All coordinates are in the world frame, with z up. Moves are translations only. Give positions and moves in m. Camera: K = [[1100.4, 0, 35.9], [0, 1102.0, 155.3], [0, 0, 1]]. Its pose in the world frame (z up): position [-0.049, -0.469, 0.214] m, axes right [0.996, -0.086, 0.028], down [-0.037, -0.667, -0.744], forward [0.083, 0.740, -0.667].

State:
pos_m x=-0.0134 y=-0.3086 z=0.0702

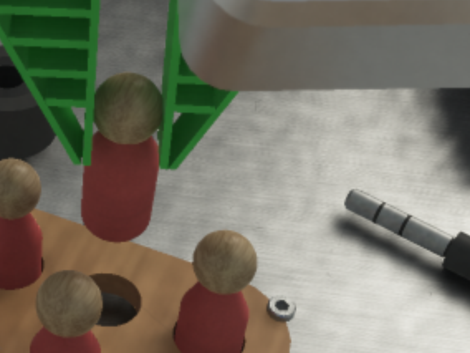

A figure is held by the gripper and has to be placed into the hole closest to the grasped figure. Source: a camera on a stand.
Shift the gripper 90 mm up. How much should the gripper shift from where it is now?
x=0.0000 y=0.0000 z=0.0900
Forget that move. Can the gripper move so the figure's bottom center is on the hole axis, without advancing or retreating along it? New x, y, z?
x=-0.0134 y=-0.3088 z=0.0702
